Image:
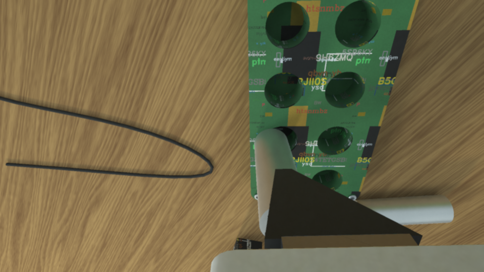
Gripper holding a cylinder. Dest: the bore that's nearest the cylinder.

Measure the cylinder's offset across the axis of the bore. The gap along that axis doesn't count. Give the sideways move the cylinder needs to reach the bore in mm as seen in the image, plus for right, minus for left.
+6.4 mm
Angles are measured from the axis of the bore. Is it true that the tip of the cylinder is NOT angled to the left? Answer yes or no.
no
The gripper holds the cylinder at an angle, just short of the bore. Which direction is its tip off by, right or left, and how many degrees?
Left, 3 degrees
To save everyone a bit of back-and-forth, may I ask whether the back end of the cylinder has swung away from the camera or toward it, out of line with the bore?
Toward
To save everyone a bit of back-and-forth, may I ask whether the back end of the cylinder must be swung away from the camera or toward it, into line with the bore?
Away
